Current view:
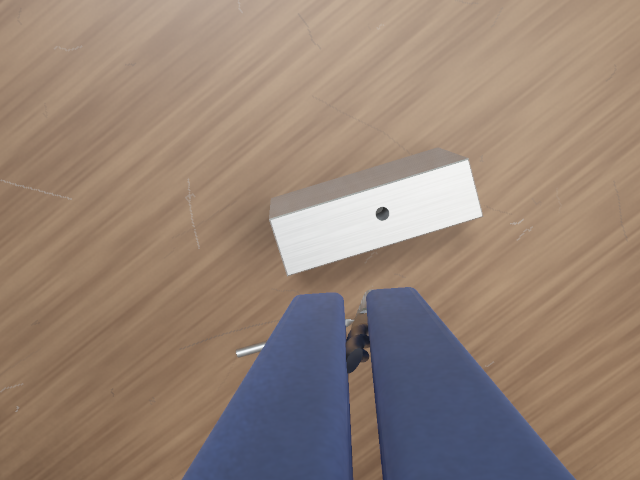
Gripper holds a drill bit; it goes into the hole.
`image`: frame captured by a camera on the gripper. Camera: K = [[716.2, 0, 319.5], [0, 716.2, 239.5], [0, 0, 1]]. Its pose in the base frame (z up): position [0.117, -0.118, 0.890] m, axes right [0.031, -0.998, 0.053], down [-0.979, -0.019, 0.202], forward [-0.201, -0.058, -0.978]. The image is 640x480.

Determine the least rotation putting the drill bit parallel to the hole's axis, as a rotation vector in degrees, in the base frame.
[10, -8, 0]
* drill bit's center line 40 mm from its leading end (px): (358, 343)
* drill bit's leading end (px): (372, 297)
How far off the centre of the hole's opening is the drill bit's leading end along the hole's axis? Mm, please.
Hard to tell when looking along the axis: probably 60 to 81 mm. A side view would settle it.
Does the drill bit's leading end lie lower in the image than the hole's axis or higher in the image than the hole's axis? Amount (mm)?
lower, 1.7 mm
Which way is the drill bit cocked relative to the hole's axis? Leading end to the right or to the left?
right
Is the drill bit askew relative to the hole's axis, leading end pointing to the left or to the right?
right
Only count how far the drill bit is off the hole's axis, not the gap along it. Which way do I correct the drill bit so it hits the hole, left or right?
right
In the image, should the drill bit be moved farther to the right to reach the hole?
Yes
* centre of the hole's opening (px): (382, 213)
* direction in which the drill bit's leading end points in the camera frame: [0.11, -0.06, 0.99]
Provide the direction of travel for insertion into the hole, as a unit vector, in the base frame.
[0.00, 0.00, -1.00]
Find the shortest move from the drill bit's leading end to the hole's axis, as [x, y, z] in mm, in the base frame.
[2.1, -12.4, 0.0]
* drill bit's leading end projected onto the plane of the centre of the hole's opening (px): (338, 220)
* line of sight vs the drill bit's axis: 8°
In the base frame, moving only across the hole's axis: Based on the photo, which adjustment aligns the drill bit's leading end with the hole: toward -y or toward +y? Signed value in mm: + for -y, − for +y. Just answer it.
12.4
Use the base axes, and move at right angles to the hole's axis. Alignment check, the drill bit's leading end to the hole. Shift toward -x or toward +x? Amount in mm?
+x, 2.1 mm
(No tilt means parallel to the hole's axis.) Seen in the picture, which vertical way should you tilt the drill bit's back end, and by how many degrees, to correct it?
Down, 8°
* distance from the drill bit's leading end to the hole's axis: 12.6 mm
